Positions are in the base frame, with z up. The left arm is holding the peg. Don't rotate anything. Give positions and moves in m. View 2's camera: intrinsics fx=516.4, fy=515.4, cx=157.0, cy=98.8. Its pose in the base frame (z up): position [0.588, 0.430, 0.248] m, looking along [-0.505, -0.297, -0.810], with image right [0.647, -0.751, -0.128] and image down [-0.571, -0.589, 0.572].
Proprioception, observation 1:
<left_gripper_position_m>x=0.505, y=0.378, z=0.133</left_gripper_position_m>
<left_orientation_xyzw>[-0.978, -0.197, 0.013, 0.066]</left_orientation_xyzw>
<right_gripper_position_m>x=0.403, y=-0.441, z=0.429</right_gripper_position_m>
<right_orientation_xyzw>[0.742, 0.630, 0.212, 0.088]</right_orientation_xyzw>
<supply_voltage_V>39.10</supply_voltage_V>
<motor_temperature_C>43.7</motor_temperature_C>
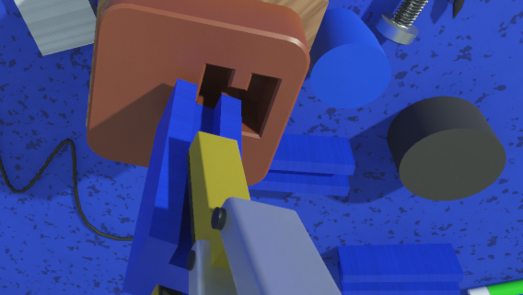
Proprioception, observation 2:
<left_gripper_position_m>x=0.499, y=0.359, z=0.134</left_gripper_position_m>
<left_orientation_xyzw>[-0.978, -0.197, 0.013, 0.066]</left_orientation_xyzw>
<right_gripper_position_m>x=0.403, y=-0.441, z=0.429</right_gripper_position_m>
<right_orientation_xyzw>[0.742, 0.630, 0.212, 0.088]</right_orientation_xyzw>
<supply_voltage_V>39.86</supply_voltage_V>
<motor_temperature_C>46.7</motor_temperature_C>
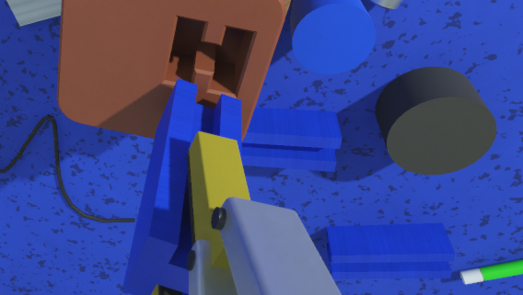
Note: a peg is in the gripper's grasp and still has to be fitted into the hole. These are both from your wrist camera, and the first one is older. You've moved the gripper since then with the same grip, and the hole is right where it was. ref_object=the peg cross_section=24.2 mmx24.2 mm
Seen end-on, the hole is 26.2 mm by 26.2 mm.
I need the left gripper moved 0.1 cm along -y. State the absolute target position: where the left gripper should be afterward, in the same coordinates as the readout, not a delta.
x=0.499, y=0.358, z=0.134

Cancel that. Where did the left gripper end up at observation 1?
x=0.505, y=0.378, z=0.133
